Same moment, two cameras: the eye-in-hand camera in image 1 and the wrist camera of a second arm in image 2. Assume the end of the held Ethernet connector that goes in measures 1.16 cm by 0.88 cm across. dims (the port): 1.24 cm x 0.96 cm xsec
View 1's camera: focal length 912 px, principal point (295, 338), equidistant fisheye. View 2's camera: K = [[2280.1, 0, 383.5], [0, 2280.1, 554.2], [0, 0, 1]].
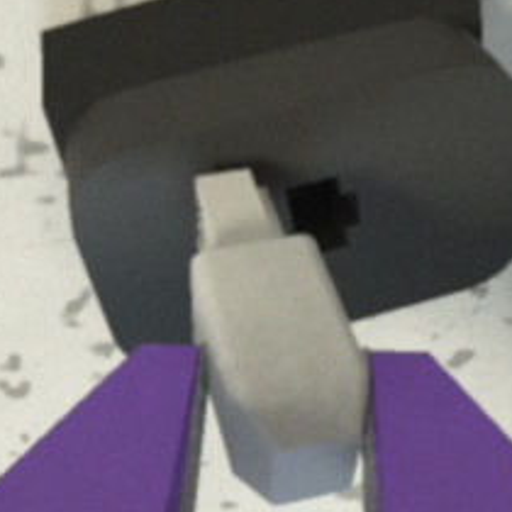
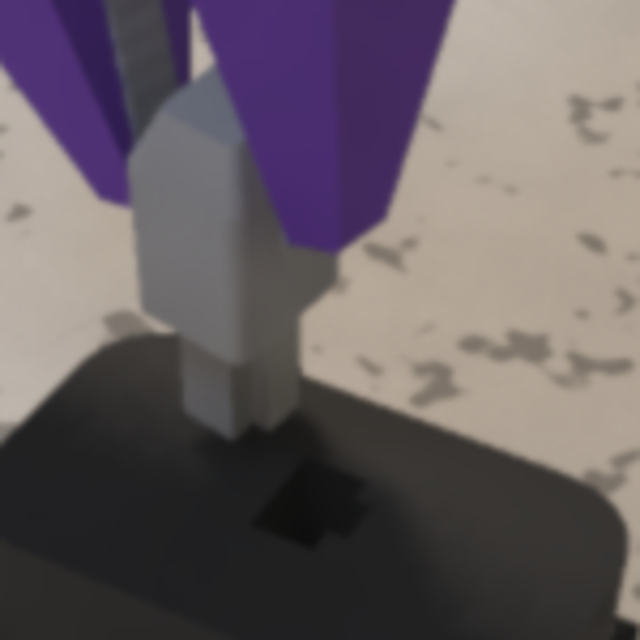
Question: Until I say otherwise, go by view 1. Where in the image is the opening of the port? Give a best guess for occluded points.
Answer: (318, 218)
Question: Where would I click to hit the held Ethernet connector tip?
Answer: (222, 206)
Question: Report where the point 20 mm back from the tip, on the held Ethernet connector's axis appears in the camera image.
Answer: (262, 322)
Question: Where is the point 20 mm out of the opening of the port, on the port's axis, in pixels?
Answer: (361, 311)
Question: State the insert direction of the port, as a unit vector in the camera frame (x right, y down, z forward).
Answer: [-0.24, -0.66, 0.71]
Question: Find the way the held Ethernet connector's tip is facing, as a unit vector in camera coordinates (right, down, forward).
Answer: [-0.28, -0.75, 0.60]
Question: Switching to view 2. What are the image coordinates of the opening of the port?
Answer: (309, 502)
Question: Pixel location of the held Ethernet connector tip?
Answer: (243, 395)
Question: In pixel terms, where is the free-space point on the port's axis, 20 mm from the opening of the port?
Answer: (319, 350)
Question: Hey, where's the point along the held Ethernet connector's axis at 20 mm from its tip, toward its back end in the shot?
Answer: (238, 259)
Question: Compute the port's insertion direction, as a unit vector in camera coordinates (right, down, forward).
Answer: [-0.07, 0.73, 0.68]
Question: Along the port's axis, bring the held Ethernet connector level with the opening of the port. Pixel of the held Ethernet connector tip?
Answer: (243, 417)
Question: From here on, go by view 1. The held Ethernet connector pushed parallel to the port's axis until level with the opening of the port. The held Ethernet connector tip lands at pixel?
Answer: (217, 193)
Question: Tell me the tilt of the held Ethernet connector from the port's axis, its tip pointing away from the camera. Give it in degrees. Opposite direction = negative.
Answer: -8.3
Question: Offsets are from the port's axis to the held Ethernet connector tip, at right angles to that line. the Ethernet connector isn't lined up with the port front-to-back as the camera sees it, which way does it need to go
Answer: back, away from the camera
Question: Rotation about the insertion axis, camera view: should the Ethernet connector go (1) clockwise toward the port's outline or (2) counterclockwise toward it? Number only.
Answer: 2
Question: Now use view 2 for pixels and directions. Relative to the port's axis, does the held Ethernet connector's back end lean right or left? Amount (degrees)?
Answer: 2.7 degrees left
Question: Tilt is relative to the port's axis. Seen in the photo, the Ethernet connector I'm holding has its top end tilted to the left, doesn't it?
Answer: Yes
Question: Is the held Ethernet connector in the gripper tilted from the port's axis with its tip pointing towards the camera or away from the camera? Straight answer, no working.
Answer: away
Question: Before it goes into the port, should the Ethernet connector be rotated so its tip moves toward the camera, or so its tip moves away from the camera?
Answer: It should be rotated so its tip moves toward the camera.
